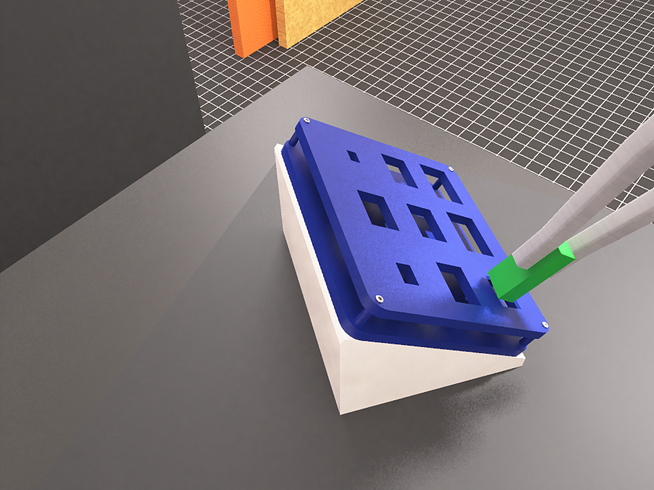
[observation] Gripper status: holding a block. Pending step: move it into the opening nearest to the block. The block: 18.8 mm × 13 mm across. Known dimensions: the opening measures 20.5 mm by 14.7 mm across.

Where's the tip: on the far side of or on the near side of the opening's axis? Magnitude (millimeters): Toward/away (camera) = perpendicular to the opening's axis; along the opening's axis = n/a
near side, 5 mm

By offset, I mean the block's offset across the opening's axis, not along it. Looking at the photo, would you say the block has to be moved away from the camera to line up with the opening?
Yes

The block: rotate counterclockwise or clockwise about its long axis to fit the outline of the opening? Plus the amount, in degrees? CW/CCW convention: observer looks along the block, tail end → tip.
counterclockwise, 3°

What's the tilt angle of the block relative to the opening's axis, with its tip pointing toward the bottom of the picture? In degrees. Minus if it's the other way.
-6

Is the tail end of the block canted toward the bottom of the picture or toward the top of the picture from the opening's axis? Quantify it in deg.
down, 6°
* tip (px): (499, 287)
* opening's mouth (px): (503, 292)
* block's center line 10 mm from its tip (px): (512, 278)
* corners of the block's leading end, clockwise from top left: (487, 272), (501, 276), (512, 302), (498, 298)
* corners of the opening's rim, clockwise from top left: (487, 277), (503, 280), (519, 307), (502, 304)
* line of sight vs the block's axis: 63°
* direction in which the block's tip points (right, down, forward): [-0.57, 0.57, 0.59]
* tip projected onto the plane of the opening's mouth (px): (496, 290)
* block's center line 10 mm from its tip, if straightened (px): (511, 276)
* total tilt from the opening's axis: 6°
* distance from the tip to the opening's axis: 6 mm
